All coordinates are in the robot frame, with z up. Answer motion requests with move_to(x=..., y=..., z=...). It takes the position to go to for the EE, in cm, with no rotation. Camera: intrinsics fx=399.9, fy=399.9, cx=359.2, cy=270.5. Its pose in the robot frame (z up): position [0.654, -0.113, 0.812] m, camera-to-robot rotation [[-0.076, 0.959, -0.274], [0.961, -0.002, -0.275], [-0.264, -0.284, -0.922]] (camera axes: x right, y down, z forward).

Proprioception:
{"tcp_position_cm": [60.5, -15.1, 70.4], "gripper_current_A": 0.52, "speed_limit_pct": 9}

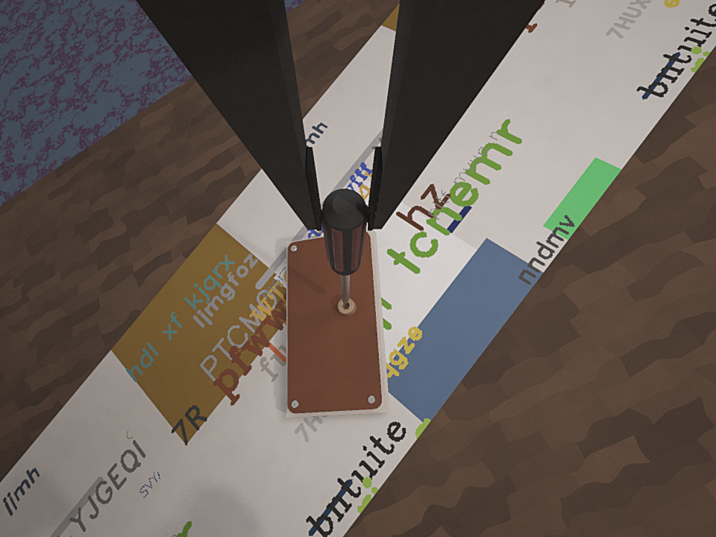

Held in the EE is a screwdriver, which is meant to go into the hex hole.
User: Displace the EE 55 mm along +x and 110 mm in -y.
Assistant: move_to(x=66.0, y=-26.1, z=70.4)
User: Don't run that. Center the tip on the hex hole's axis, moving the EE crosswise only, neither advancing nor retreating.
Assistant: move_to(x=60.6, y=-15.5, z=70.4)
